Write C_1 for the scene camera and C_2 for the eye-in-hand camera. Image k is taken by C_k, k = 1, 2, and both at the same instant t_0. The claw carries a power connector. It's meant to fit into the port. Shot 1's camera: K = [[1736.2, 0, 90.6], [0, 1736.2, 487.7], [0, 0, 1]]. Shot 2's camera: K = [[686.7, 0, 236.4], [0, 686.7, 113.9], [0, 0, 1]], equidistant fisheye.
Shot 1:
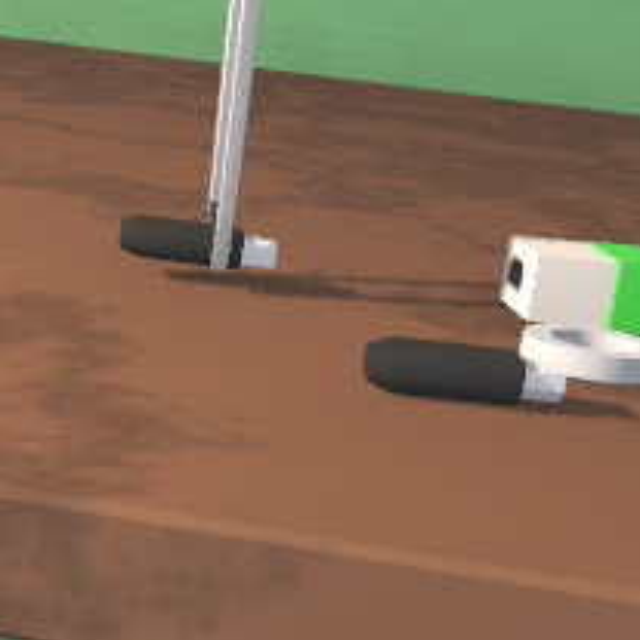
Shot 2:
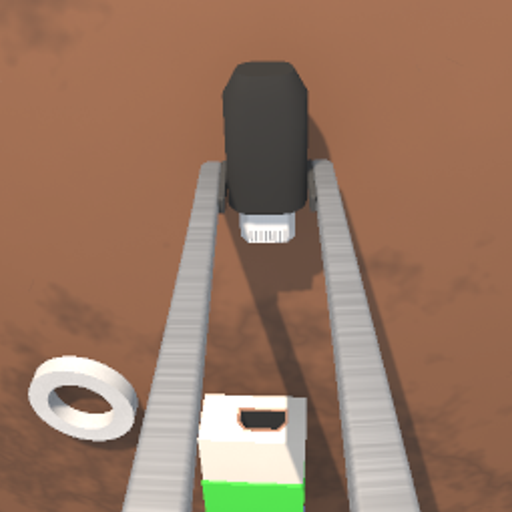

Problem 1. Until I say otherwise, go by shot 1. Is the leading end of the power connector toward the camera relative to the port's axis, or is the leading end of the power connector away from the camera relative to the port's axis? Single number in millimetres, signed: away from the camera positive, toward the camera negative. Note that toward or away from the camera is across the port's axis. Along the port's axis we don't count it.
2.7
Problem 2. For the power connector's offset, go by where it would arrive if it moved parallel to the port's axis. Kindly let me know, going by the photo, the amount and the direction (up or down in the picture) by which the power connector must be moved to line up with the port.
Up, 1.4 mm
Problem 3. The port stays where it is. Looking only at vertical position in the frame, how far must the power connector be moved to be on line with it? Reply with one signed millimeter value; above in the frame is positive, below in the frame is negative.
+1.4 mm
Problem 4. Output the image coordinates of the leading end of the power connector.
(273, 253)
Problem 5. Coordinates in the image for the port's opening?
(515, 273)
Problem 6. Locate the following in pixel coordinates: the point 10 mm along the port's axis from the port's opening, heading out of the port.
(483, 269)
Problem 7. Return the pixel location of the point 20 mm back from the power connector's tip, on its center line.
(207, 244)
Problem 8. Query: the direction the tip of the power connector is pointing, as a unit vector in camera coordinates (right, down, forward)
[0.99, 0.12, 0.06]
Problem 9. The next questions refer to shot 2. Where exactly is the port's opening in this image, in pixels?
(262, 419)
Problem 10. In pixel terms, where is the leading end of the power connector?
(268, 234)
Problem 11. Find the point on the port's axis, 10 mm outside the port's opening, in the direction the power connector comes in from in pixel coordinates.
(261, 400)
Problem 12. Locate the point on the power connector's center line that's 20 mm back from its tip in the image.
(266, 168)
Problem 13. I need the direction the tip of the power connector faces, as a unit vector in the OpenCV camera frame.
[0.04, 0.88, 0.46]
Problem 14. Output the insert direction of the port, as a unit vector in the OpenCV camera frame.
[0.04, 0.90, 0.44]
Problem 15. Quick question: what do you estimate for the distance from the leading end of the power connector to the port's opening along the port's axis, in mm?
72.9
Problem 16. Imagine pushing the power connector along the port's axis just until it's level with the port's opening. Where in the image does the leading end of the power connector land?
(270, 415)
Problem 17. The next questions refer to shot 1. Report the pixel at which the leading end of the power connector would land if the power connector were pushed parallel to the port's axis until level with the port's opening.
(512, 277)
